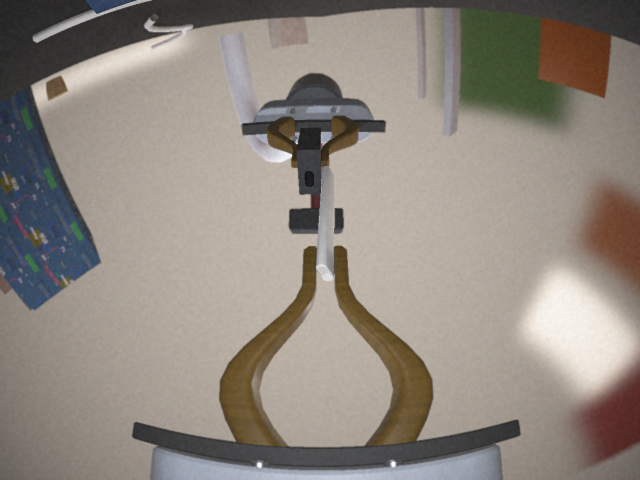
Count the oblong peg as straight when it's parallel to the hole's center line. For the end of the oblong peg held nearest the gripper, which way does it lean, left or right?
left
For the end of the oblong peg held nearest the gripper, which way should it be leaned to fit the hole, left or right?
right
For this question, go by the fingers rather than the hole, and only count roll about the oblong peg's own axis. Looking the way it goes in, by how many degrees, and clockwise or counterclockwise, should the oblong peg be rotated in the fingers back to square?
It should be rotated 26.5° clockwise back to square.
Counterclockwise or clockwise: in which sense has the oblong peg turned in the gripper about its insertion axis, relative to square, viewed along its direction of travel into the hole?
Counterclockwise
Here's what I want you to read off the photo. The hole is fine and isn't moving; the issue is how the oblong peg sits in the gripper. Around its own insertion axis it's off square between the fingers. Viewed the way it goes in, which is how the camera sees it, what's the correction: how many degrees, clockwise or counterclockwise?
26.5 degrees clockwise
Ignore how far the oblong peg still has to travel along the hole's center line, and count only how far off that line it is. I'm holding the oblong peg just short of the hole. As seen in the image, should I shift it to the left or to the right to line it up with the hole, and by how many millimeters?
To the left, 11.2 mm
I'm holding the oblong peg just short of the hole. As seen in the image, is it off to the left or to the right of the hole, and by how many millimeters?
To the right, 11.2 mm
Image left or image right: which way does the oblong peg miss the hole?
Image right
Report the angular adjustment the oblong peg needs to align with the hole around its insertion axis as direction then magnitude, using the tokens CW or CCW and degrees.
CW 26.5
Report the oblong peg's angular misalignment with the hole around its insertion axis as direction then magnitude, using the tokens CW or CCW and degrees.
CCW 26.5
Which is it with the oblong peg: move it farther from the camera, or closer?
Move it farther from the camera, 5.8 mm.
